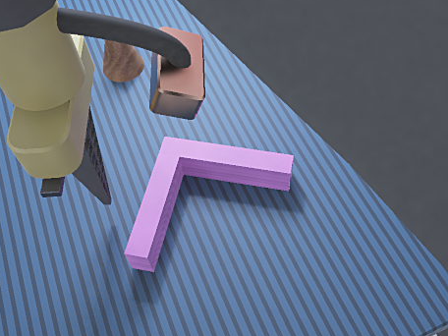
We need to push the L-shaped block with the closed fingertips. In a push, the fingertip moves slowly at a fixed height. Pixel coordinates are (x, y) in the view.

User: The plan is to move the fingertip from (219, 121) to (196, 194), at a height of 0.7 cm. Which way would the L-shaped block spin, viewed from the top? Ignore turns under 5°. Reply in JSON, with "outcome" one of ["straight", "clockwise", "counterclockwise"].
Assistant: {"outcome": "straight"}
